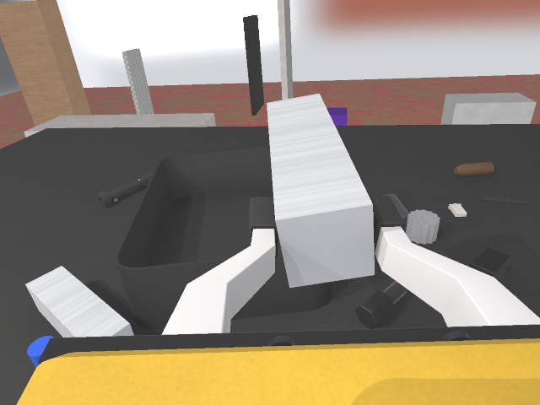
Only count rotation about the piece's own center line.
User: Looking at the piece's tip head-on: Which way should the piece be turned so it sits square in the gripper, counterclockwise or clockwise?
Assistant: counterclockwise

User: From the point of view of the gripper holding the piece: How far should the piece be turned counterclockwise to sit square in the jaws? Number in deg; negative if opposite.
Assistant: -11
